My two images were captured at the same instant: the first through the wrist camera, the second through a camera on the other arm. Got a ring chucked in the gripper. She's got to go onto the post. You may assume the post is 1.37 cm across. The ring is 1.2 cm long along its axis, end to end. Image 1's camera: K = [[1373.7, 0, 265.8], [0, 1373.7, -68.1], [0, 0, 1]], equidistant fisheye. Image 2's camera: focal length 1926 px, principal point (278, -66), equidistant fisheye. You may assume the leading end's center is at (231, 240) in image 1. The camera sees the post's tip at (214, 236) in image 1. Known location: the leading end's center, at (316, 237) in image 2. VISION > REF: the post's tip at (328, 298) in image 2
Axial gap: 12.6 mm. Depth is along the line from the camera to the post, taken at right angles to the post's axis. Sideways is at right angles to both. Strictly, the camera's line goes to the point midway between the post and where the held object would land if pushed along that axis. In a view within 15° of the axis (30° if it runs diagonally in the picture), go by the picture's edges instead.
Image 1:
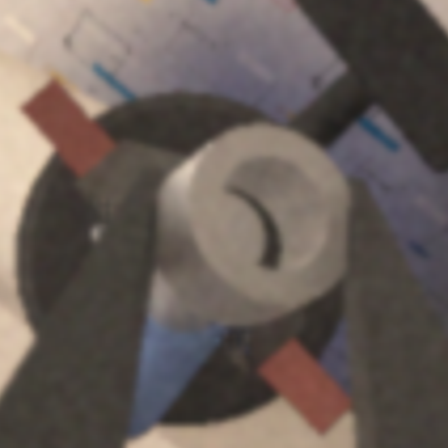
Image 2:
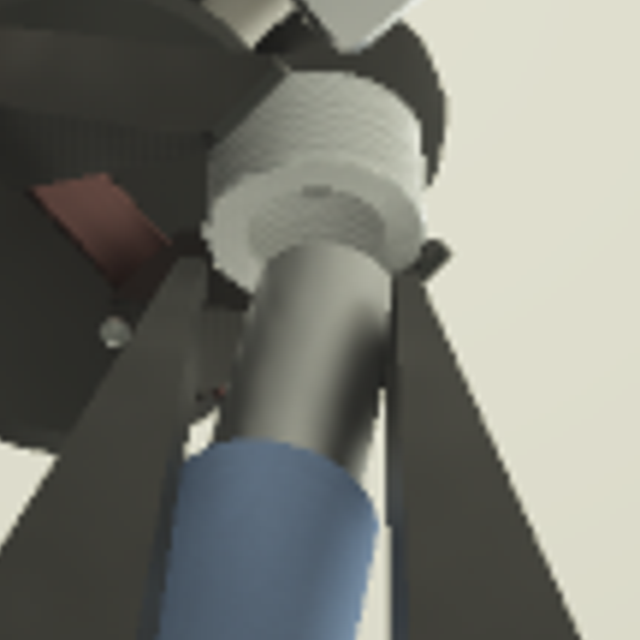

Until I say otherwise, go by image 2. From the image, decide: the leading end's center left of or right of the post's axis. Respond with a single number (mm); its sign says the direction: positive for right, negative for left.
-3

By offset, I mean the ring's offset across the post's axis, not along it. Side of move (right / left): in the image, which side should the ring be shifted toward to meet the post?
Right
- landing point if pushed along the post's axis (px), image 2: (293, 320)

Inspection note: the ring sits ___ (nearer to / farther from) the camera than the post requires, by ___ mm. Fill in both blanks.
Farther from, 4 mm

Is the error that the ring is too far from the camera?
Yes
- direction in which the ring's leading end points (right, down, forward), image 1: [-0.43, 0.45, 0.78]

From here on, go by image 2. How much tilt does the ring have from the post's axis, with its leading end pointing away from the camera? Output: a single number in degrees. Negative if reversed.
7

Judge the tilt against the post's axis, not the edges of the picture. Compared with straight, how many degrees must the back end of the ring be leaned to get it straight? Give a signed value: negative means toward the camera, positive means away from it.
+7°
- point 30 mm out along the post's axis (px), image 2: (374, 113)
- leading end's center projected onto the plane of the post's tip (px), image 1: (213, 269)
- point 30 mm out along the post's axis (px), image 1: (260, 157)

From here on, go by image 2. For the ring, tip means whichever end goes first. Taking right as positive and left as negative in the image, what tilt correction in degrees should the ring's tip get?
-12°

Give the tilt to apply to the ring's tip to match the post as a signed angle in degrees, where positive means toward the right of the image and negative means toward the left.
-12°
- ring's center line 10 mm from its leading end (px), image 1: (265, 218)
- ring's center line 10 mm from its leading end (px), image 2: (315, 164)
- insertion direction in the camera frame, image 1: [-0.21, 0.51, 0.84]

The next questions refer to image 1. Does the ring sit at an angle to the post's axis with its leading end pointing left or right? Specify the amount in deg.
left, 12 degrees

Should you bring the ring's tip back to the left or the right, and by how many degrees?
The right, 12°
